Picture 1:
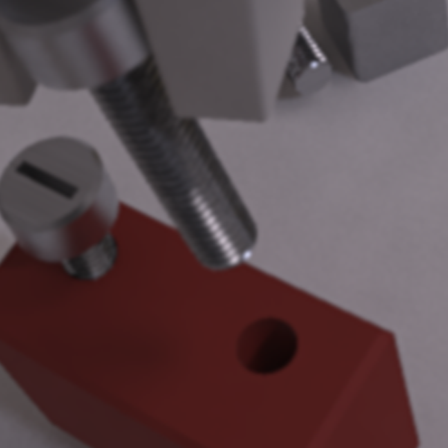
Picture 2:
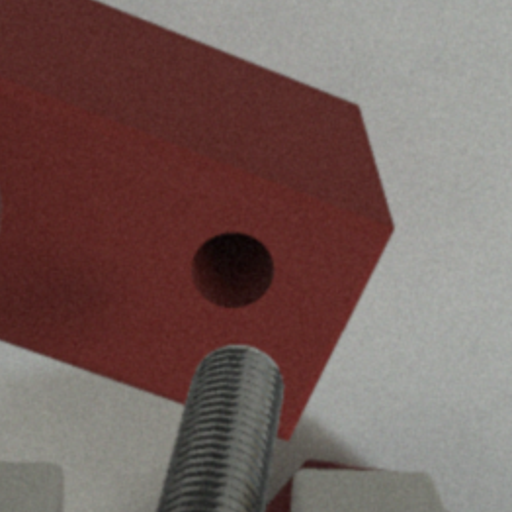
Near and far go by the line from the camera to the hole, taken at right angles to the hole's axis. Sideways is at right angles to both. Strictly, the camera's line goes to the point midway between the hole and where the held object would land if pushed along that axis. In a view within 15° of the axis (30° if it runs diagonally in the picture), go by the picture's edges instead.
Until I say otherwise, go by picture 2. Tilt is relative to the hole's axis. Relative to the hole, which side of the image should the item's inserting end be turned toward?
Left
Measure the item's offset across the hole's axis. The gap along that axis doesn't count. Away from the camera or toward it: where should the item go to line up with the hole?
Away from it
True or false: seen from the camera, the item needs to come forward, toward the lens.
False
